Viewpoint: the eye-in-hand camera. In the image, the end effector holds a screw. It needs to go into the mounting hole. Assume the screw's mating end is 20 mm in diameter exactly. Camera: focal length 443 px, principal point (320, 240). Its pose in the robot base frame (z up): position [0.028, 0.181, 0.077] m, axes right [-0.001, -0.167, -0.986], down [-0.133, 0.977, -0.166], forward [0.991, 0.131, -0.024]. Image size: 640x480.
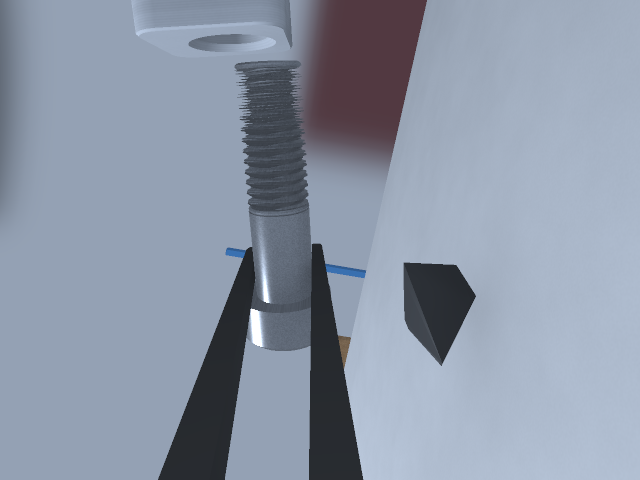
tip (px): (267, 62)
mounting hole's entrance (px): (232, 44)
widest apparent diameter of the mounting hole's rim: 74 px
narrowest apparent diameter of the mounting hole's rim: 15 px
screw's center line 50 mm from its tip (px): (280, 227)
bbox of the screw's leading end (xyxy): [236, 60, 298, 64]
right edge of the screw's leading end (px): (298, 61)
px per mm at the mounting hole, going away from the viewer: 0.7
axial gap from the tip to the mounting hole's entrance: 6.3 mm
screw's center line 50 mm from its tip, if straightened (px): (280, 231)
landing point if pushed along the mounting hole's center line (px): (265, 39)

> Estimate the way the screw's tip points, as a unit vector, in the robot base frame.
[-0.20, -0.96, 0.21]

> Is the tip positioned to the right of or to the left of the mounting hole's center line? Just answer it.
right

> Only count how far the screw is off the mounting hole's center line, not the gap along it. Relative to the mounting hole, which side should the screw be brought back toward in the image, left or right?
Left

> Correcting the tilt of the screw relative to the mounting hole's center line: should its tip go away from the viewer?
yes

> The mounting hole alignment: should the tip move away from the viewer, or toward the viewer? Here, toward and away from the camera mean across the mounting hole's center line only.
away

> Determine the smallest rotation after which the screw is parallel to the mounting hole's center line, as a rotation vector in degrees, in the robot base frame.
[0, 1, 5]

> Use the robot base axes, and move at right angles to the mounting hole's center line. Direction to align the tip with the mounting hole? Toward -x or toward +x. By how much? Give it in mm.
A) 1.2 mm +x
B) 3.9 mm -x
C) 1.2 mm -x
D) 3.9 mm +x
D
